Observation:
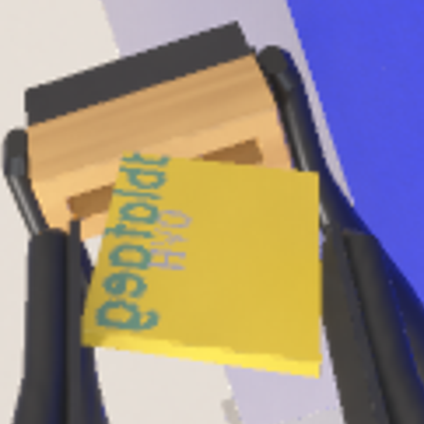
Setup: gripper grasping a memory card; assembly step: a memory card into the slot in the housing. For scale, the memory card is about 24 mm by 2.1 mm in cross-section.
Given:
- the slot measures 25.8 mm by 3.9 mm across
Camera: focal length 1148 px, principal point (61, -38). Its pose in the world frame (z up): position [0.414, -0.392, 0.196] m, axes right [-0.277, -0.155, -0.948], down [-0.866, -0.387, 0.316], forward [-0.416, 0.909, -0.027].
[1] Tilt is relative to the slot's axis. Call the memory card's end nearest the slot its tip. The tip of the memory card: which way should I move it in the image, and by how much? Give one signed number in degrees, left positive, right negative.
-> 15°
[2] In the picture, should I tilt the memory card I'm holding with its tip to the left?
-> Yes
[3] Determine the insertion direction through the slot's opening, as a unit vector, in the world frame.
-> [0.00, 1.00, -0.09]
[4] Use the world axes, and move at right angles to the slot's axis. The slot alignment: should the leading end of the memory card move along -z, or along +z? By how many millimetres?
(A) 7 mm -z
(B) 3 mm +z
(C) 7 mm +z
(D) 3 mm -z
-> C
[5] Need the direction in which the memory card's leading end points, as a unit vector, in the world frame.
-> [-0.06, 0.94, -0.34]
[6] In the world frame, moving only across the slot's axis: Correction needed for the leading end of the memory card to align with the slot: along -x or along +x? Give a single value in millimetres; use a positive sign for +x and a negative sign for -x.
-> -3
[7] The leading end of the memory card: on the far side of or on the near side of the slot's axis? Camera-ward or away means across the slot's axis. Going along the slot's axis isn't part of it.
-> Near side
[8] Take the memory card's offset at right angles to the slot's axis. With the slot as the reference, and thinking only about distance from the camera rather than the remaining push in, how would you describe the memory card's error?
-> Closer to the camera than the target
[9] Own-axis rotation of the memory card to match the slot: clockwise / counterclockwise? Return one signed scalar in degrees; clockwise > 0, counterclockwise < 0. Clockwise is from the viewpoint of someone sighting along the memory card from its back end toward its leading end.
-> -19
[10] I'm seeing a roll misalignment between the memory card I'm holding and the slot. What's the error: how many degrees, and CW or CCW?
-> 19° CW
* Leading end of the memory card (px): (218, 168)
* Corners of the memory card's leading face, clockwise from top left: (123, 150), (318, 172), (316, 186), (123, 164)
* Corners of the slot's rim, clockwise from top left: (66, 198), (257, 138), (264, 162), (75, 222)
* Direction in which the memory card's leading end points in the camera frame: [0.19, -0.42, 0.89]
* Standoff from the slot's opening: 5 mm
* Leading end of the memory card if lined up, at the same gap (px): (170, 202)
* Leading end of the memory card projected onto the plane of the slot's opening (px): (211, 147)
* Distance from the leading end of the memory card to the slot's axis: 8 mm
